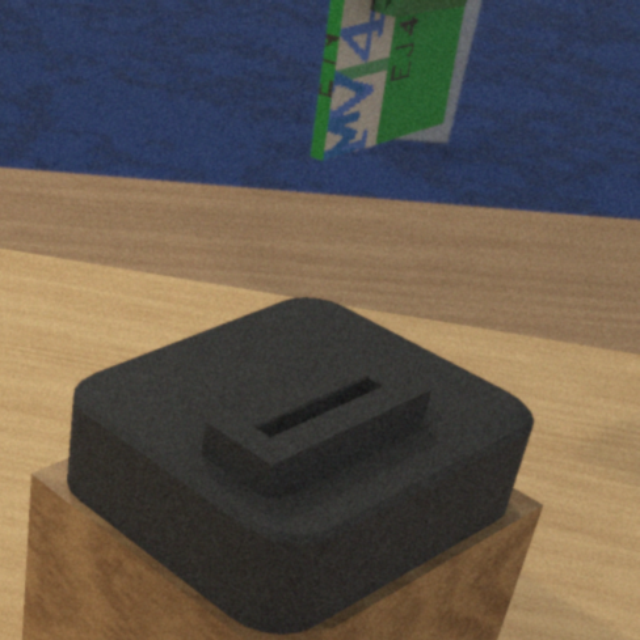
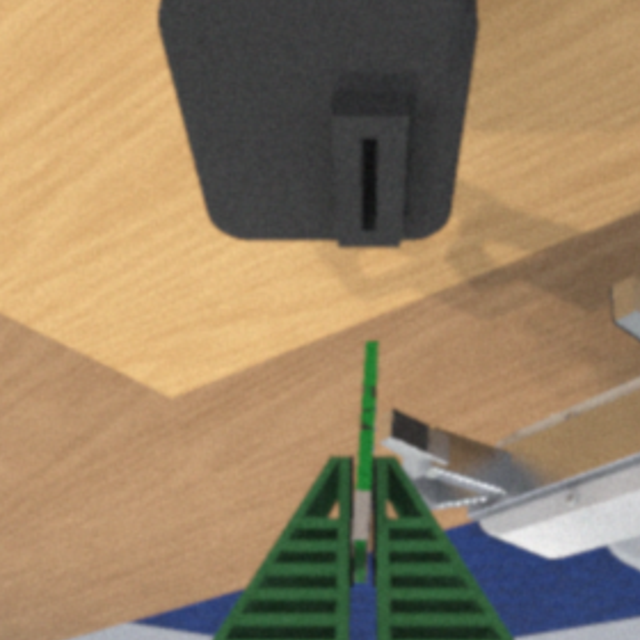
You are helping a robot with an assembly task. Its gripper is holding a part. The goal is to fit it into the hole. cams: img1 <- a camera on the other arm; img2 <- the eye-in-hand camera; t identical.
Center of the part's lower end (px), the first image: (378, 140)
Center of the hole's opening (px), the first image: (321, 405)
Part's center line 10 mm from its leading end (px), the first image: (391, 62)
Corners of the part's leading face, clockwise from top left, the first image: (310, 157), (430, 120), (443, 124), (323, 161)
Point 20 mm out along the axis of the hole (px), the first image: (346, 284)
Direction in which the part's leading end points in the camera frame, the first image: [0.00, 0.84, 0.54]
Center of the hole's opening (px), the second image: (369, 189)
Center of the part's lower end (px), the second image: (371, 378)
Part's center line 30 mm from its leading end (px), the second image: (361, 550)
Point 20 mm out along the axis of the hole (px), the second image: (370, 276)
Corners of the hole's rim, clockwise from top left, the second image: (361, 139), (378, 139), (376, 231), (362, 231)
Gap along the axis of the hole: 41 mm
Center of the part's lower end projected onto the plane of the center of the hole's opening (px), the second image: (370, 188)
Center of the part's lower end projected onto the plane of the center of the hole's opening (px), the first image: (323, 405)
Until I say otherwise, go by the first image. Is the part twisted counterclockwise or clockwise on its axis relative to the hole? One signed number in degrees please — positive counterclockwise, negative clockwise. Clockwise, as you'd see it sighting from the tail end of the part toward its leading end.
0
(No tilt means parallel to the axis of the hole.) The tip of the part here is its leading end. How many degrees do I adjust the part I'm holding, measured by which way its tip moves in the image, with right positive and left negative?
-3°
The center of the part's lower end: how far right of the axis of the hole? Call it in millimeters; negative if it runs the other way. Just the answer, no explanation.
0
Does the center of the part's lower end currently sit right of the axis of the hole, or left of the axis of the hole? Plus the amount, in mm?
0 mm
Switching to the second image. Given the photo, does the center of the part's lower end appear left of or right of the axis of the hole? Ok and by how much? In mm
0 mm
